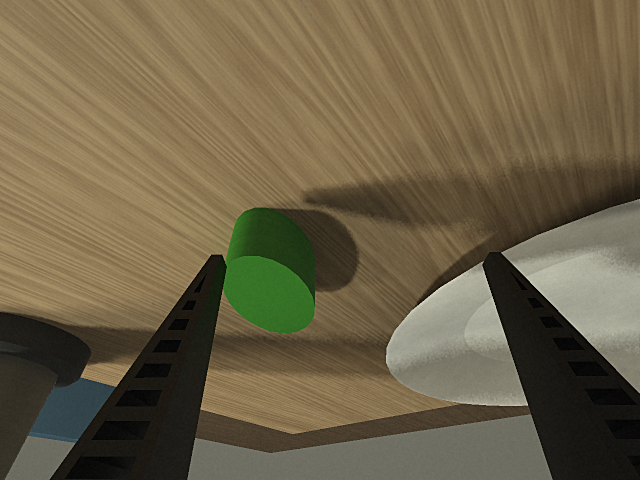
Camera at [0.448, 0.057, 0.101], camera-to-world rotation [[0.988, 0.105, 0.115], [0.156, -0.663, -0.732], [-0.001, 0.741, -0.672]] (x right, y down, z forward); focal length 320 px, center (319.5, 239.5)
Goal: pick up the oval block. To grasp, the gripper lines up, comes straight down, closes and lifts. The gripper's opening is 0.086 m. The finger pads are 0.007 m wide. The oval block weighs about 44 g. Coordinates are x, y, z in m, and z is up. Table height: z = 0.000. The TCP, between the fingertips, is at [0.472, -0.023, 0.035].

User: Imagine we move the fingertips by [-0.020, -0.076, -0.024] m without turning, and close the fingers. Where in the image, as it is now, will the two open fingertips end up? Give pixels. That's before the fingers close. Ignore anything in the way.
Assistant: [205, 308] and [361, 307]

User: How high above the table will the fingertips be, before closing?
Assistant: 0.011 m

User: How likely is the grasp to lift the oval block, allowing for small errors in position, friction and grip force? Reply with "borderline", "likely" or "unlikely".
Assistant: unlikely

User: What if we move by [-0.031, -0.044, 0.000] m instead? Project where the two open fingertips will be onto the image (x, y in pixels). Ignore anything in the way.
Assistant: [156, 318] and [361, 316]

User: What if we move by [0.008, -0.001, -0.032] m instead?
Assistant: [260, 202] and [474, 199]
